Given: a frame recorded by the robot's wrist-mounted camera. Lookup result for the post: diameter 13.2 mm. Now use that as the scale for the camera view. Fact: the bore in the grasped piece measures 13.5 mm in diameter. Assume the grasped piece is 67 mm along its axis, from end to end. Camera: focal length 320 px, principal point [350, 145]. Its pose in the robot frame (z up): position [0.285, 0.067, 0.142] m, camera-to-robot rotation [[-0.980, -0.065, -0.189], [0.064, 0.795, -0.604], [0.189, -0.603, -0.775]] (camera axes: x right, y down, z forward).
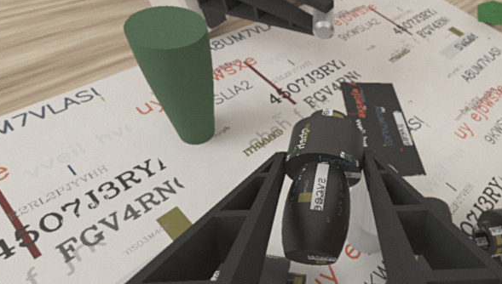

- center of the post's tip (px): [323, 32]
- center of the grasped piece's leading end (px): [330, 122]
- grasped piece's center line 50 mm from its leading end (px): [316, 216]
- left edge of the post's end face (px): [316, 32]
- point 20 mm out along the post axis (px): [323, 55]
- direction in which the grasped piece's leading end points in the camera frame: [0.07, -0.81, 0.57]
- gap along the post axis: 64.3 mm
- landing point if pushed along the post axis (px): [328, 39]
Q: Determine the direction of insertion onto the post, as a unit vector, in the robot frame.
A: [0.00, -1.00, 0.06]
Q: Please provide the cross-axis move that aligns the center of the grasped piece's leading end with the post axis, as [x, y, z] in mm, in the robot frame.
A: [3.4, 0.3, 4.4]
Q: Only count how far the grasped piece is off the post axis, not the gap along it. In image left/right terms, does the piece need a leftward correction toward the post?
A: Yes
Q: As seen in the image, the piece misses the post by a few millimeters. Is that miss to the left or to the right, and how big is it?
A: To the right, 2.8 mm
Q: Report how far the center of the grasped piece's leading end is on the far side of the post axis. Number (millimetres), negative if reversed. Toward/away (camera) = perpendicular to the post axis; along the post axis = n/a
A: 4.9
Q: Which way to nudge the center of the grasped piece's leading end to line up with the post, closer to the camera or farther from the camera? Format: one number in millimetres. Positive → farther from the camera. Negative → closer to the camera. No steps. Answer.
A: -4.9
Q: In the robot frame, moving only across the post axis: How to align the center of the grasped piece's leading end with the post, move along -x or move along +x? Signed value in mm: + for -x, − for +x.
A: -3.4
